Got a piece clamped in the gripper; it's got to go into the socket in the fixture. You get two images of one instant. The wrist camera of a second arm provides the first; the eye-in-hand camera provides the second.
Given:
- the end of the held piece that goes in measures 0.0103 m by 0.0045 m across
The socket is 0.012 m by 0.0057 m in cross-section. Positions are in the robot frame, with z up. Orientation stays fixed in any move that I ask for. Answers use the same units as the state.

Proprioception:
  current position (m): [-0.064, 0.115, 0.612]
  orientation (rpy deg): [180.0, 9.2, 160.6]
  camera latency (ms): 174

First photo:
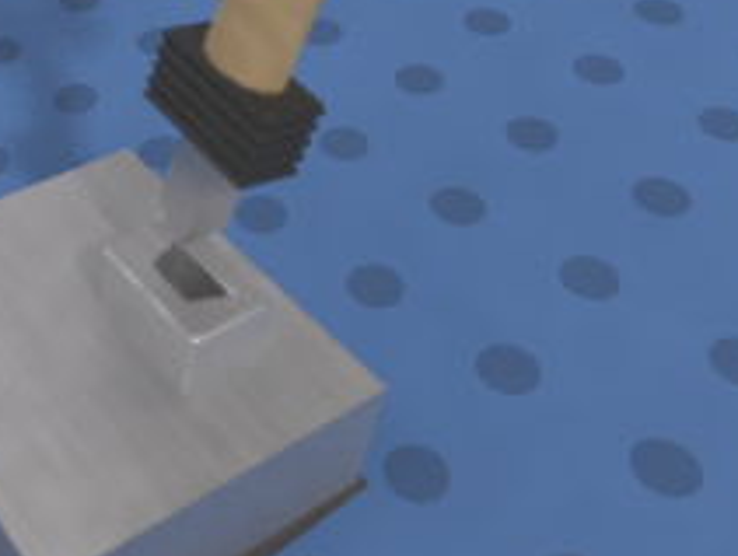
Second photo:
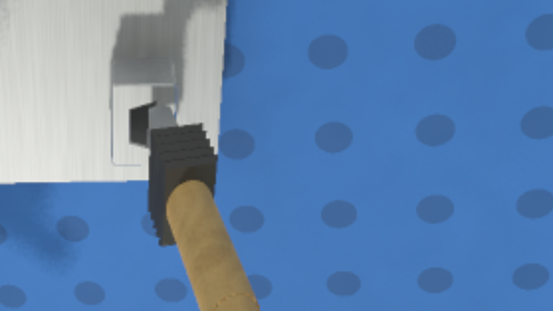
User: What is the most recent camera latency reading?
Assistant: 174 ms
